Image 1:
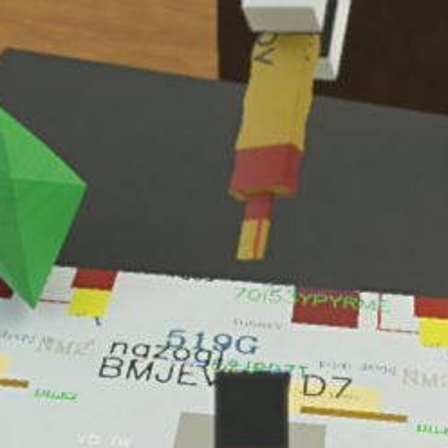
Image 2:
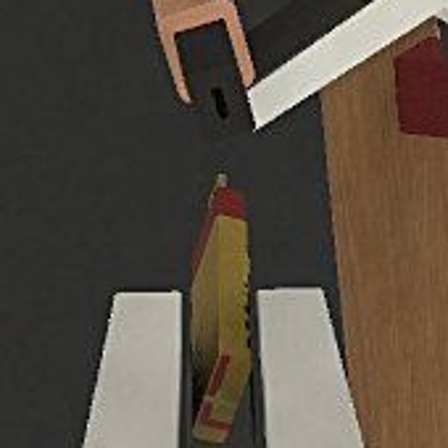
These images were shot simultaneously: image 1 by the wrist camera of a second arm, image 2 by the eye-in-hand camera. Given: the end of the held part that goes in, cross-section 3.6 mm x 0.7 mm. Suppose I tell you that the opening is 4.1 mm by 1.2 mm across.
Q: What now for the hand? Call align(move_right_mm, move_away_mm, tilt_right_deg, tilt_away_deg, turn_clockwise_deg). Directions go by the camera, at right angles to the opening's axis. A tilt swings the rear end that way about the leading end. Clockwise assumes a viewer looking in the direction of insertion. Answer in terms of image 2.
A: align(2.5, -0.3, 5, 9, -32)
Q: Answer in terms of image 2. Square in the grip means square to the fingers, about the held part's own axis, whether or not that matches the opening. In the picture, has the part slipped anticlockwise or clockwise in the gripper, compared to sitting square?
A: clockwise
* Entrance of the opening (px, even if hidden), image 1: [251, 374]
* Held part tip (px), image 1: [250, 258]
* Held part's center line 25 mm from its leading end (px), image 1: [281, 76]
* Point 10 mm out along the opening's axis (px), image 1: [251, 294]
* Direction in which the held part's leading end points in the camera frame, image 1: [-0.16, 0.97, -0.16]
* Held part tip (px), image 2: [216, 188]
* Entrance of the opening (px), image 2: [220, 103]
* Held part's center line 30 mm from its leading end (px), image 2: [220, 347]
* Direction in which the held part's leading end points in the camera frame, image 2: [-0.03, -0.49, 0.87]
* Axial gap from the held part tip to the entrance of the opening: 15 mm
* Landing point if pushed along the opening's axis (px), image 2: [198, 111]
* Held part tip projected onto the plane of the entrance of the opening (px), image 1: [249, 377]
